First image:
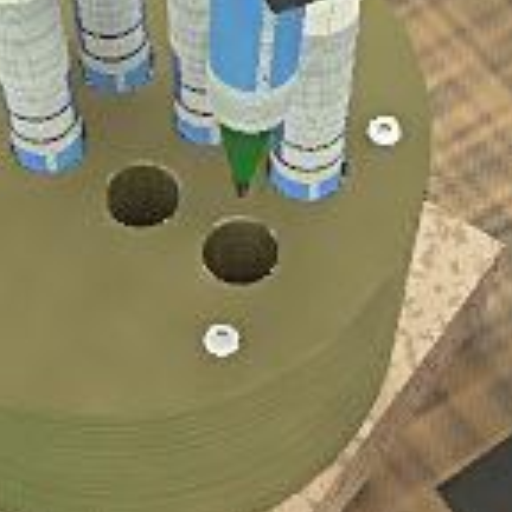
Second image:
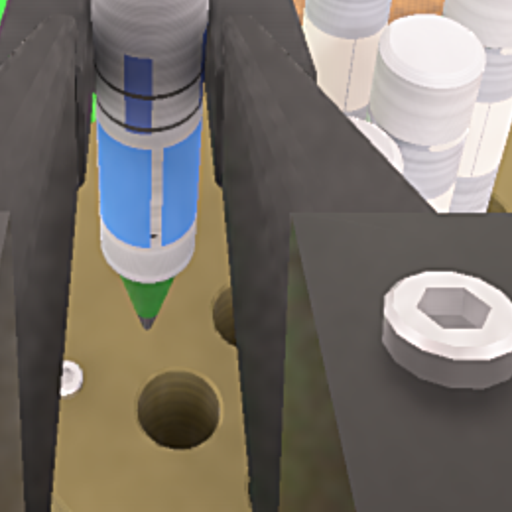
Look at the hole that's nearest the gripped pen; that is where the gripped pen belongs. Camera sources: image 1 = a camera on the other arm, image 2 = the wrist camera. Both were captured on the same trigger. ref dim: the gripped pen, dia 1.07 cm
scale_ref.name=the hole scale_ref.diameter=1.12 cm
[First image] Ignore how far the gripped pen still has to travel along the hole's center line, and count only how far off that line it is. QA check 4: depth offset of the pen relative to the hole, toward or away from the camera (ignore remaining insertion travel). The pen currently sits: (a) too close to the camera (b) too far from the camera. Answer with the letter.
a
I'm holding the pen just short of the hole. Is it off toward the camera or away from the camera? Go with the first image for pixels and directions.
It's off toward the camera.
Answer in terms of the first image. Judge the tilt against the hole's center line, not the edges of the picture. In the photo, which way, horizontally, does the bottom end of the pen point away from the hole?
Left
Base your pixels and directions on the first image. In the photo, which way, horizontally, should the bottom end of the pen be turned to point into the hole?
Right
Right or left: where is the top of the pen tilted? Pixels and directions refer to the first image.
right
